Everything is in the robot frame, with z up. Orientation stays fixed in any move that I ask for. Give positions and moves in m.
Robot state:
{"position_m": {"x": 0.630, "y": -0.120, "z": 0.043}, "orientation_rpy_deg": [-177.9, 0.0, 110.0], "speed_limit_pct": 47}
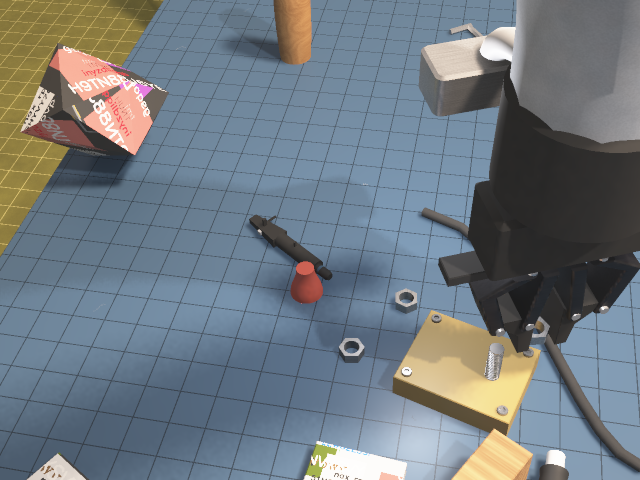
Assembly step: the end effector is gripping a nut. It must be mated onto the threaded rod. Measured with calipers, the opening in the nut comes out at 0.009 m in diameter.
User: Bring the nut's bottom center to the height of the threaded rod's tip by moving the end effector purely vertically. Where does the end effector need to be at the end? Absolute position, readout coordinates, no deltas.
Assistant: {"x": 0.630, "y": -0.120, "z": 0.041}
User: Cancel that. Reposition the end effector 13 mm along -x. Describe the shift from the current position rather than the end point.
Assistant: {"x": -0.013, "y": 0.000, "z": 0.000}
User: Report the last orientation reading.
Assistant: [-177.9, 0.0, 110.0]
